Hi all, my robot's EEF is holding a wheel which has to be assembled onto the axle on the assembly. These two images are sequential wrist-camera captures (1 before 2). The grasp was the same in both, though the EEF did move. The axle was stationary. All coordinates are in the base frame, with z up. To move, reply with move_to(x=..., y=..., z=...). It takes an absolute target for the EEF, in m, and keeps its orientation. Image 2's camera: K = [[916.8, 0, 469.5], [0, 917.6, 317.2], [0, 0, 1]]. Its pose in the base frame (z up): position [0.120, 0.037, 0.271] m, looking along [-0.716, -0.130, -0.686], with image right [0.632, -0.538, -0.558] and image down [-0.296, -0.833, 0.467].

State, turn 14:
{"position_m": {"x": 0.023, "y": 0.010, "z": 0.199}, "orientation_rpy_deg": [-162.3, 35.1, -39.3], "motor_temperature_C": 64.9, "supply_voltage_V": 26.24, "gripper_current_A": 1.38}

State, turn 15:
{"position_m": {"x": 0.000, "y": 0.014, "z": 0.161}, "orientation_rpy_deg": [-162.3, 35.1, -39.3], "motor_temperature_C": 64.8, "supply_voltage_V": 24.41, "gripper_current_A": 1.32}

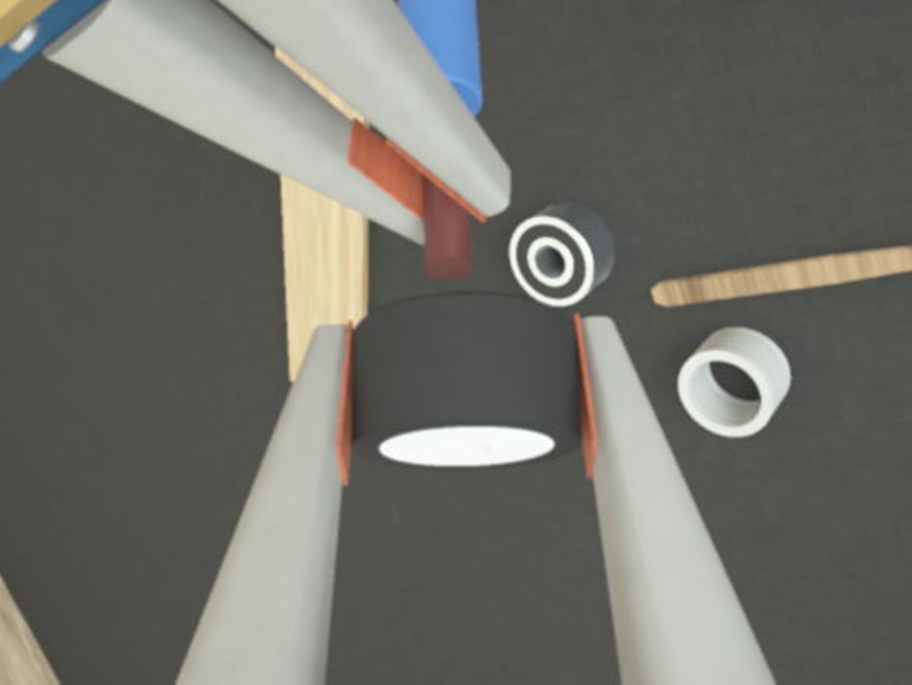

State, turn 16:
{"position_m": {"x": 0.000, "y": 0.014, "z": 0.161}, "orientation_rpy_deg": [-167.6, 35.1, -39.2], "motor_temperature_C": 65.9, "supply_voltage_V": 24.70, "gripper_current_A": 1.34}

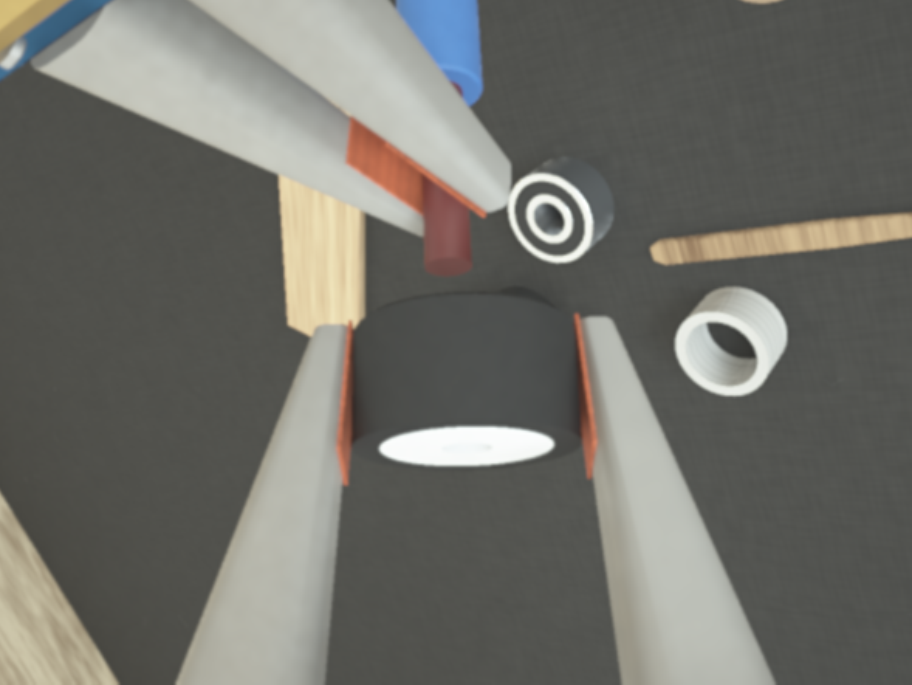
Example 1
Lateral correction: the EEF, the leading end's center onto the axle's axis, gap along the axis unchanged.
move_to(x=0.001, y=0.016, z=0.164)
